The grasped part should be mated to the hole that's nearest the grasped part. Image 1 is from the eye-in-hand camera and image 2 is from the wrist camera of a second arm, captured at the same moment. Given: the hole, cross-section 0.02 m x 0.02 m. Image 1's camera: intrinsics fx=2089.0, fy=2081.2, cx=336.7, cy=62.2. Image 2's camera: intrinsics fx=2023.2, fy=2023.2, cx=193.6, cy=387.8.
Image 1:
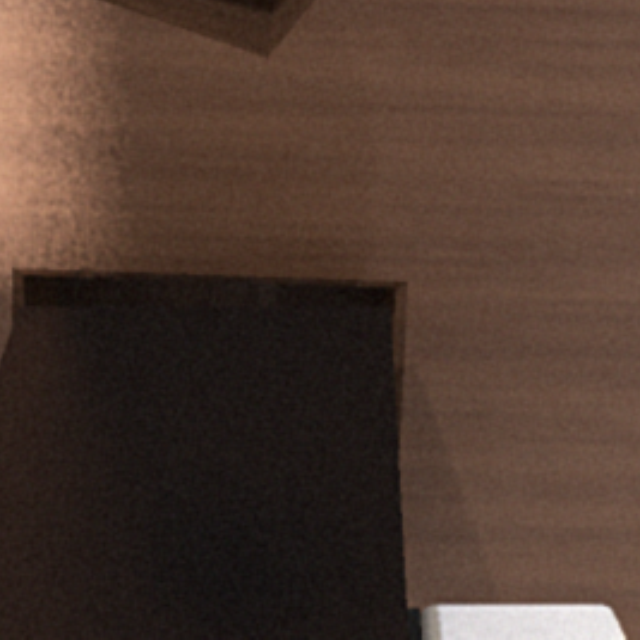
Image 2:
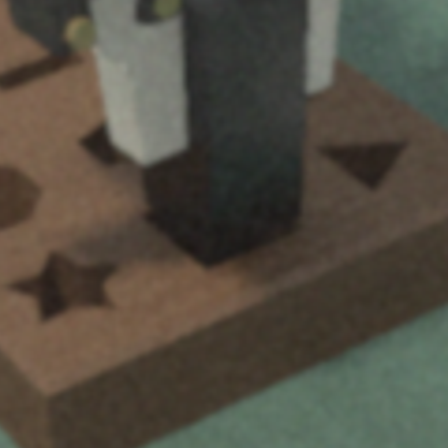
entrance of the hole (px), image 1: [206, 454]
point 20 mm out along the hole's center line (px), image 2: [218, 121]
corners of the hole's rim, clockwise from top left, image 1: [22, 278], [396, 291], [380, 621], [24, 610]
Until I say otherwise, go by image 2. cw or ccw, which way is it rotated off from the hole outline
ccw
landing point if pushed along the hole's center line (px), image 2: [222, 219]
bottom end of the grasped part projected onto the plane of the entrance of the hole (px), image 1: [210, 453]
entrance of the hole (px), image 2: [221, 220]
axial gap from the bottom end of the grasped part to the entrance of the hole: 2.1 mm
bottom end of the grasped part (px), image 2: [222, 209]
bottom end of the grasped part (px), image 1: [208, 471]
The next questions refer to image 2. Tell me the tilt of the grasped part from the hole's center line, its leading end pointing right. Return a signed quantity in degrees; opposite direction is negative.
-1
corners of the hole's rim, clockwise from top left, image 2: [141, 213], [236, 174], [303, 227], [206, 269]
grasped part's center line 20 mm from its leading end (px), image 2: [222, 112]
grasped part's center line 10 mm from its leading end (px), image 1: [196, 572]
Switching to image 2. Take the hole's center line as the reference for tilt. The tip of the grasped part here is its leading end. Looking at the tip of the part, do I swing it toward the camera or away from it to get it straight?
Toward
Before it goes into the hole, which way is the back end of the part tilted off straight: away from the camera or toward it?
The back end is tilted 2° toward the camera.
